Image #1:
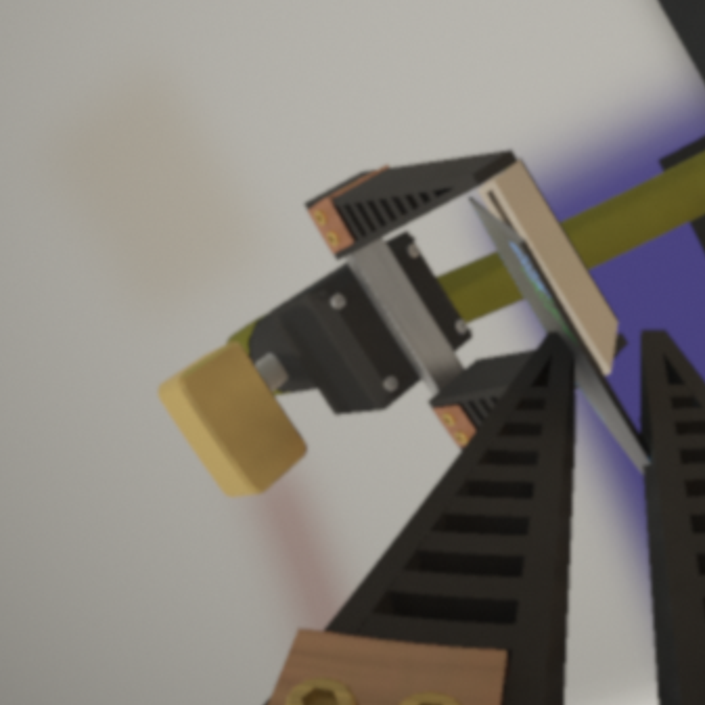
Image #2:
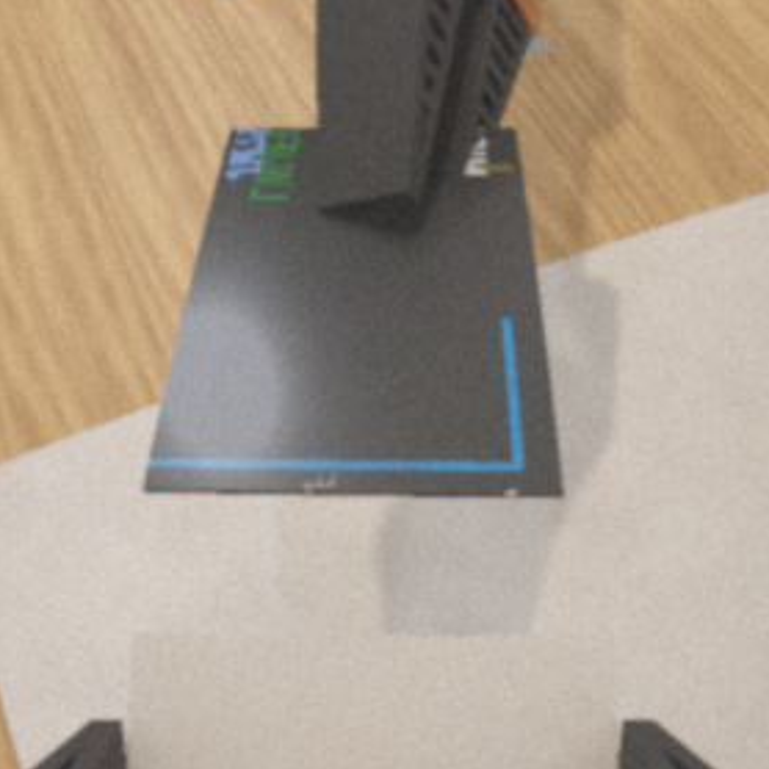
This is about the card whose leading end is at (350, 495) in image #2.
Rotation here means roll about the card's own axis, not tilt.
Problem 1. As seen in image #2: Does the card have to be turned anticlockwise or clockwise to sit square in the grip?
Anticlockwise
